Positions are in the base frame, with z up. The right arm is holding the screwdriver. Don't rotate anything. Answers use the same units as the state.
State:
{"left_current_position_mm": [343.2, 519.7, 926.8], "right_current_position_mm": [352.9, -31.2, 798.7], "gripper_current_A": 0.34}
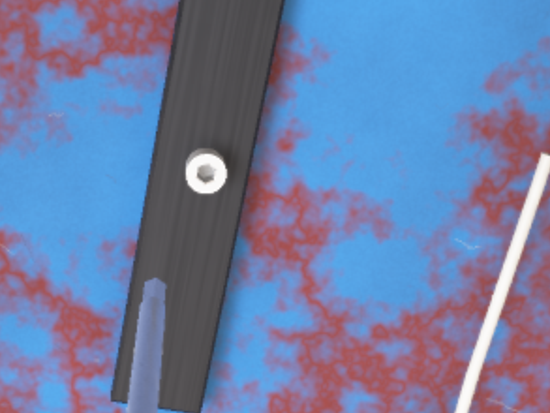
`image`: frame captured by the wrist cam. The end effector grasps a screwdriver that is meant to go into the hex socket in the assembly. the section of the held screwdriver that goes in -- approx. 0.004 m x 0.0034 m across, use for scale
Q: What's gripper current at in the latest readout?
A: 0.34 A
